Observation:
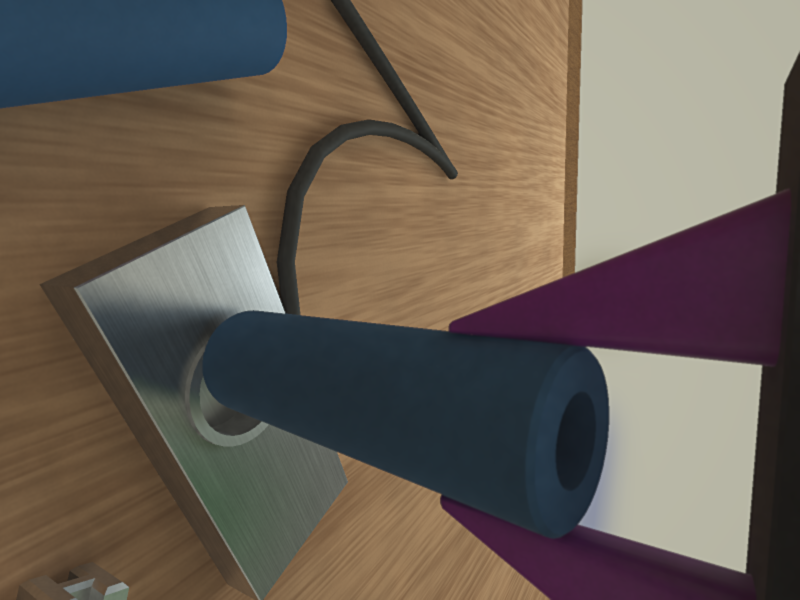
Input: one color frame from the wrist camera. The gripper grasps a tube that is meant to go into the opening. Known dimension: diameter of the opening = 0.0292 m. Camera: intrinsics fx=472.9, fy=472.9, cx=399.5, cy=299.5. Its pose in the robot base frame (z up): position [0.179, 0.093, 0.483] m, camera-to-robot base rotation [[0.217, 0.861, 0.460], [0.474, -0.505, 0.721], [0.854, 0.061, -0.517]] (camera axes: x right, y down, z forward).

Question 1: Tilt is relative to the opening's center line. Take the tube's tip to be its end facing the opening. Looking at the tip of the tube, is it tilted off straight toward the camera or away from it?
Away

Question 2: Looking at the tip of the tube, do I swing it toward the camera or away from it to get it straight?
Toward

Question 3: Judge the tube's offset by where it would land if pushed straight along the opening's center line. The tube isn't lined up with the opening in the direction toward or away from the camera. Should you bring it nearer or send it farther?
Farther

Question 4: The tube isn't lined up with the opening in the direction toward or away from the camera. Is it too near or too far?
Too near

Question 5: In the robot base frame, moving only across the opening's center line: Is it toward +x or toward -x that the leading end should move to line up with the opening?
+x

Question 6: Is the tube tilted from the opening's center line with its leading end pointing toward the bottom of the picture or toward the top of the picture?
up

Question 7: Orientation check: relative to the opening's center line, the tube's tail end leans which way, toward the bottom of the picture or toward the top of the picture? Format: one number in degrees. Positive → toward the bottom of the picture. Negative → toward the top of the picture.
2

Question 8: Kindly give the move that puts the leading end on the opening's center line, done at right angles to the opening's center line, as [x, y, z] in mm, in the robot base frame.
[6.7, -3.7, 0.0]

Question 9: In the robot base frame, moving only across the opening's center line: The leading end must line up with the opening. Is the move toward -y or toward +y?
-y

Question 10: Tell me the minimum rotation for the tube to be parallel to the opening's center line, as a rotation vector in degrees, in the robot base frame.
[-10, 7, 0]

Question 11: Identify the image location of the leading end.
(251, 360)

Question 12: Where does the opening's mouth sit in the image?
(243, 384)

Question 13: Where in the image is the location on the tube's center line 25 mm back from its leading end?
(303, 372)

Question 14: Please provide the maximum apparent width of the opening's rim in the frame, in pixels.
103

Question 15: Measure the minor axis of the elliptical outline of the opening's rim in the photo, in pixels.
76

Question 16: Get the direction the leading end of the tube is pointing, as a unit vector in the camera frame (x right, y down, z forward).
[-0.73, -0.04, 0.68]

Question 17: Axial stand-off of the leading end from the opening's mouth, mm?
3.1 mm

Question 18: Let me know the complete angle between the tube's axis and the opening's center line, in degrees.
12
